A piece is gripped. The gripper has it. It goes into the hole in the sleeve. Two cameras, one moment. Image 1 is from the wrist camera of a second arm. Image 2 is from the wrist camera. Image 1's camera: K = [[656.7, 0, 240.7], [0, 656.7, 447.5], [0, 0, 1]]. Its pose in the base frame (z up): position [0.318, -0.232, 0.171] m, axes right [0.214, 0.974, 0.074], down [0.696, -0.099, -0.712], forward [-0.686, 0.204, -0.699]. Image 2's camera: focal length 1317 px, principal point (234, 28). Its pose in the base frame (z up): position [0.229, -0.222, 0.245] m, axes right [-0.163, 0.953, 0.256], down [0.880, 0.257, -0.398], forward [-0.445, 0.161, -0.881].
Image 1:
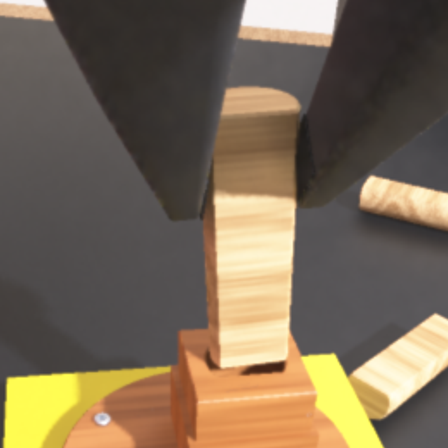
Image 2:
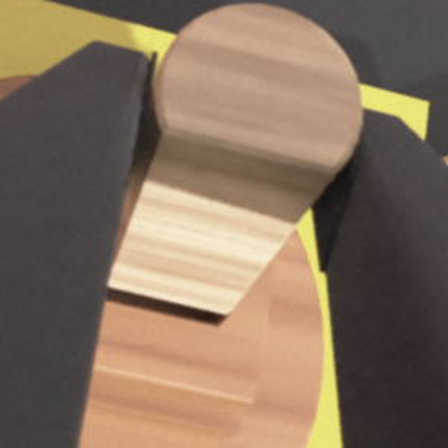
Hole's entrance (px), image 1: (245, 359)
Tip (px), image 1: (248, 352)
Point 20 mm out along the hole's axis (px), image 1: (251, 296)
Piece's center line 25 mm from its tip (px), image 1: (248, 271)
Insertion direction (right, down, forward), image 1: [-0.07, 0.71, 0.70]
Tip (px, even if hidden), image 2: (175, 260)
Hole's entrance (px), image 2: (165, 266)
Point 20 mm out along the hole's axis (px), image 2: (197, 230)
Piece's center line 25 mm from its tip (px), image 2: (202, 209)
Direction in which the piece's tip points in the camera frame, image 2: [-0.17, 0.42, 0.89]
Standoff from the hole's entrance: 2 mm
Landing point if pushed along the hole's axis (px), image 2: (172, 263)
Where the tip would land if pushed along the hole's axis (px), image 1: (248, 357)
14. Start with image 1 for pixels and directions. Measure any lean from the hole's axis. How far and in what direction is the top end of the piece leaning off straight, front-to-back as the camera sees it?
2° toward the camera
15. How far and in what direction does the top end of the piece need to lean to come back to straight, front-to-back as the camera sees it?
2° away from the camera
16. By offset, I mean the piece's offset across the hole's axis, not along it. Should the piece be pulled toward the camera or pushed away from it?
pulled
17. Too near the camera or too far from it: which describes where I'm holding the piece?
Too far from it.
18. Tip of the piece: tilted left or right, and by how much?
Right by 5°
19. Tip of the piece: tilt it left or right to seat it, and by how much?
Left by 5°
